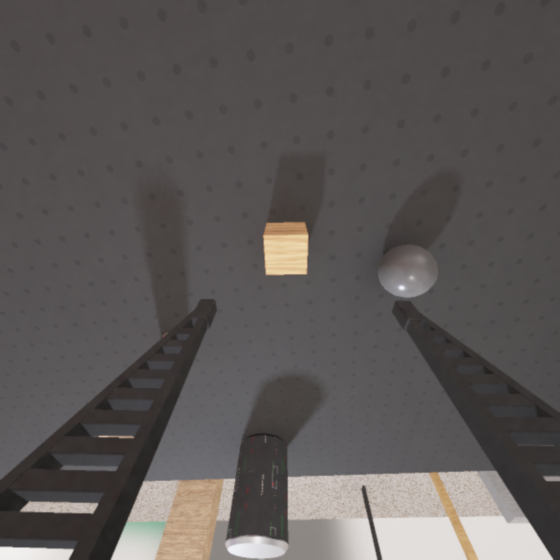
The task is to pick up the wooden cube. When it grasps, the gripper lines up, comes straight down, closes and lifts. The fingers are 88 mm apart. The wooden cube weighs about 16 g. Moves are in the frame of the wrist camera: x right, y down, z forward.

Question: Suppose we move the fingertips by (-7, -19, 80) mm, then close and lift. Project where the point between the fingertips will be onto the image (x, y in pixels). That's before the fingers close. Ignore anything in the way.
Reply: (286, 272)

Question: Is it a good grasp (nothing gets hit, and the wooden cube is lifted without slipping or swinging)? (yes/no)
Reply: no

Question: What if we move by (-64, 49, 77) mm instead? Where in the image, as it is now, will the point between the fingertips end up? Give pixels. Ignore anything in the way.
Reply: (217, 354)

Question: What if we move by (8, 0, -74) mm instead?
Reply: (396, 354)

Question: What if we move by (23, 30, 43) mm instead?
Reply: (330, 342)

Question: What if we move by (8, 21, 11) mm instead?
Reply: (316, 341)

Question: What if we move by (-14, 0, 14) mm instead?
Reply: (276, 302)

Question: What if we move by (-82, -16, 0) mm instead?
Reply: (140, 274)

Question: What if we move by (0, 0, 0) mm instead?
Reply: (303, 305)

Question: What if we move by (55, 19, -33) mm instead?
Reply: (470, 369)
